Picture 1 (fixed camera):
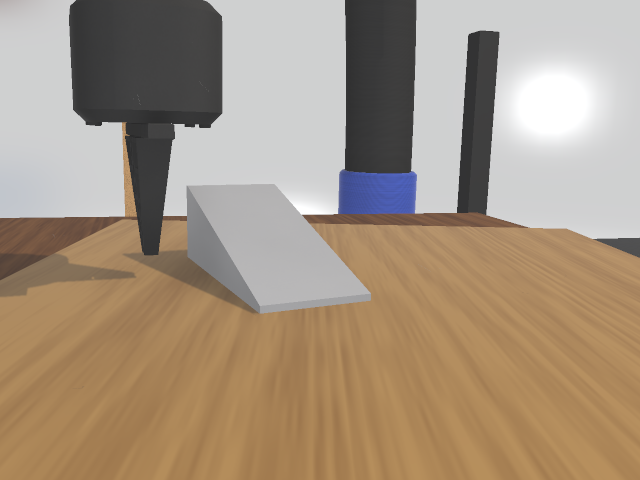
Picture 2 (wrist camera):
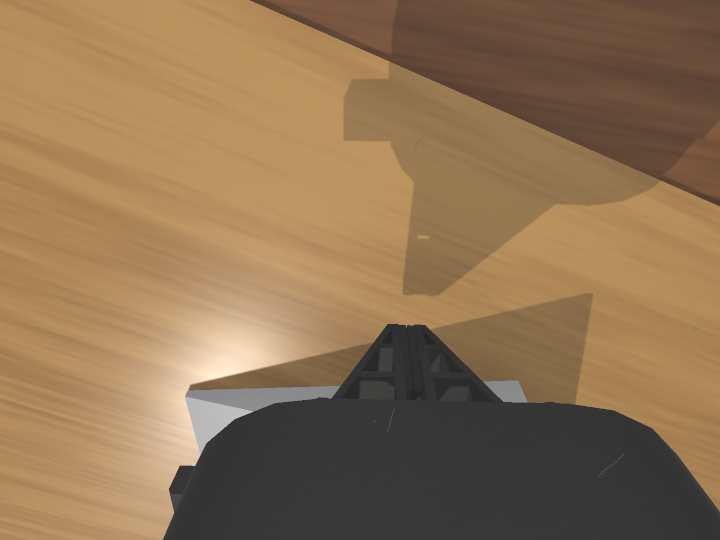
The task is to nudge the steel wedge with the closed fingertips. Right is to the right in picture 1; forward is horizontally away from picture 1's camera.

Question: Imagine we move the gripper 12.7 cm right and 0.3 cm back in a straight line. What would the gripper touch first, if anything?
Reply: The steel wedge
